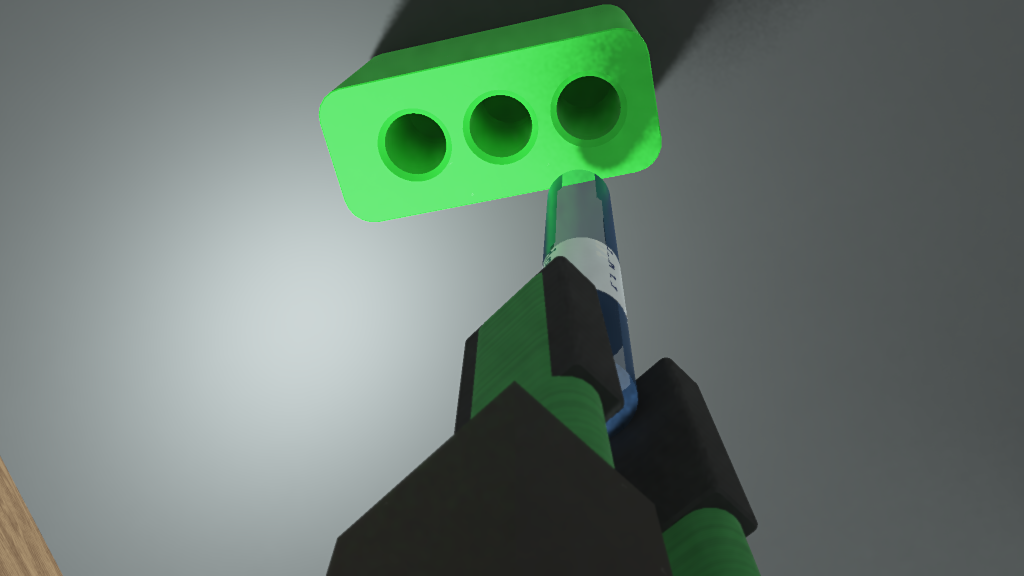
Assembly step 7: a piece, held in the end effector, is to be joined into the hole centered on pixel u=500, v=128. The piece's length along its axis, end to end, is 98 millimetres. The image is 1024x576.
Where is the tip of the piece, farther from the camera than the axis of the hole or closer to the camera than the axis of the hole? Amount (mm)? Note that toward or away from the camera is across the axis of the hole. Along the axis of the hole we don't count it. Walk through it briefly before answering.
Tip at (578, 198), hole at (500, 128)
Gap along the axis ≈ 17.8 mm
Pushed straight in, it lands at (577, 178)
Its miss has a component of 45.3 px farther from the camera
Scale that way ≈ 3.45 px/mm
Offset = 45.3 / 3.45 = 13.1 mm
Final answer: farther, 13.1 mm
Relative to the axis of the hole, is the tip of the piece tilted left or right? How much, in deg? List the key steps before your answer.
Tip at (578, 198)
30 mm back along its center line: (579, 240)
If it were straight, that would be at (581, 239)
The difference has a component of 1.6 px left
At about 4.28 px/mm, that's 1.6 / 4.28 = 0.4 mm
Its tail end leans asin(0.4 / 30) = 1° that way, so its tip points right
Final answer: right, 1 deg
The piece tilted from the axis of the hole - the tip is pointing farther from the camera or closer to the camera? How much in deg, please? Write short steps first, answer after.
If it were straight, the piece would be seen about 19° from end-on
It's seen about 19° from end-on
Its tail end leans 19 - 19 = 0°
Final answer: 0 deg
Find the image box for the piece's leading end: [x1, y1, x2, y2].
[550, 171, 606, 224]
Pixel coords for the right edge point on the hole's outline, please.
(532, 130)
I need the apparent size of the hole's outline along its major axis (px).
64 px
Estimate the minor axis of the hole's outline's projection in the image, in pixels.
62 px
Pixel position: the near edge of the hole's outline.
(502, 96)
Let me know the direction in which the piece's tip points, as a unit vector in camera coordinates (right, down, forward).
[0.06, -0.43, 0.90]
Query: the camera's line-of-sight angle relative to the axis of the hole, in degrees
14 deg
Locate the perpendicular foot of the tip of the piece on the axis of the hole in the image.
(496, 144)
